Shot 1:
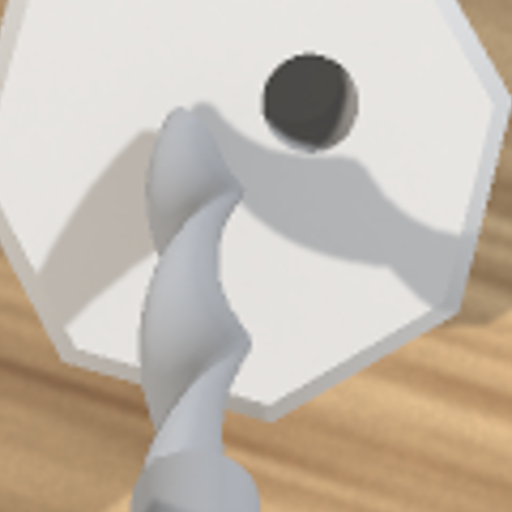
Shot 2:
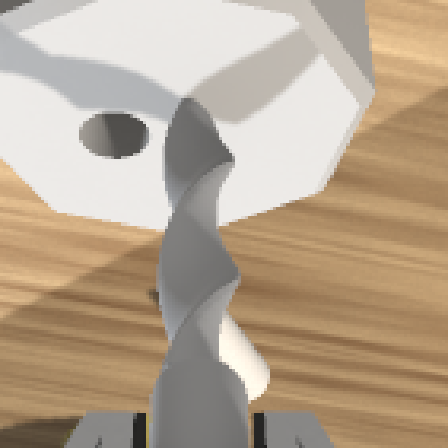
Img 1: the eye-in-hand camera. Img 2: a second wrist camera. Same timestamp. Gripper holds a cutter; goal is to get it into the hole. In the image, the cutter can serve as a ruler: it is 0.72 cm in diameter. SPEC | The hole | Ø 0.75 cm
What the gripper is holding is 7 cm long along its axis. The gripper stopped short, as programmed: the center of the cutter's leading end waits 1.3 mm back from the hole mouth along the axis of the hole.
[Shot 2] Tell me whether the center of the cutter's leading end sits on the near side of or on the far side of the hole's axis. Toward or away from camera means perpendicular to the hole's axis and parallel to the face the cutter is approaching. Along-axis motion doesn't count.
Near side

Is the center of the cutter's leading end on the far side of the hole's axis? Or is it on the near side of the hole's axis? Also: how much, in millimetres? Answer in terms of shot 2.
3.4 mm to the near side

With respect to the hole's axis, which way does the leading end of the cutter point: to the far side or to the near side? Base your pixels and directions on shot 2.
Far side
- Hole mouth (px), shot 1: (310, 103)
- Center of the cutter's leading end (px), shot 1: (195, 146)
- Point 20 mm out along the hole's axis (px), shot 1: (330, 140)
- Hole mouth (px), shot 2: (114, 135)
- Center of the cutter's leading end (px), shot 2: (199, 127)
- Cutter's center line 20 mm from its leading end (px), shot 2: (199, 244)
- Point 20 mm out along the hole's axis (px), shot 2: (102, 310)
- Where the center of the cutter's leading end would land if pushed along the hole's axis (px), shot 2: (199, 116)
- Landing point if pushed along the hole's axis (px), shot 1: (195, 143)
